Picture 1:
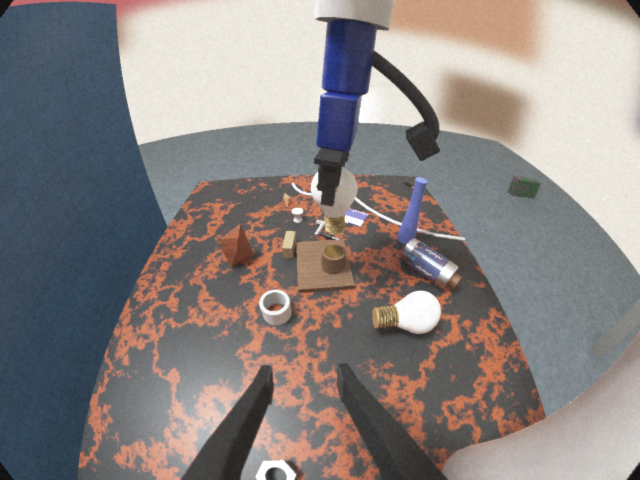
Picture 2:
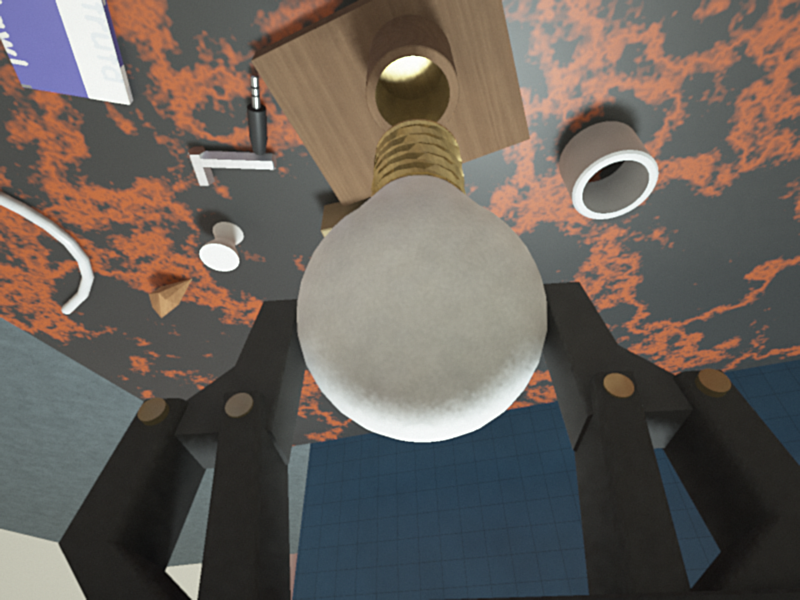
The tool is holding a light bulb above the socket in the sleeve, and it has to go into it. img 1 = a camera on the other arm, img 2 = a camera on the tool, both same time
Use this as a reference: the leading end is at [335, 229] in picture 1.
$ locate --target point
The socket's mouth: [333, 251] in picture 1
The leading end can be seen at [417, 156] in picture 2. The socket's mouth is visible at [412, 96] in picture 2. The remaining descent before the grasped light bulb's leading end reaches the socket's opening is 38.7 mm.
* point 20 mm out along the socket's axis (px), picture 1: [334, 240]
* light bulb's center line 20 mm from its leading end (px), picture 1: [334, 216]
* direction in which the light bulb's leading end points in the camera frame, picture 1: [0.05, 0.78, 0.62]
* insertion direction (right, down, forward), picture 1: [0.00, 0.75, 0.66]
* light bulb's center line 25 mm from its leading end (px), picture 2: [418, 213]
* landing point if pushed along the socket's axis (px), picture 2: [412, 96]
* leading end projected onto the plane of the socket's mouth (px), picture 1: [333, 251]
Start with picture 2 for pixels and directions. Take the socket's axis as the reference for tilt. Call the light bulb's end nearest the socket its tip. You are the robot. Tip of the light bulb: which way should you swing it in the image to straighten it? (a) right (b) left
b
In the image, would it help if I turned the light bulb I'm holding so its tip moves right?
No
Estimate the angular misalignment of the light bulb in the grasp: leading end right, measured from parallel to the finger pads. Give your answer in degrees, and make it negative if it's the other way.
2
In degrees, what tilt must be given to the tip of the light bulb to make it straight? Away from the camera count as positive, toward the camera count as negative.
+4°
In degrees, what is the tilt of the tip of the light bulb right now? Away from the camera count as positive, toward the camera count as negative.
-4°
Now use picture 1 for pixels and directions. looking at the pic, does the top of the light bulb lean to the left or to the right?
left
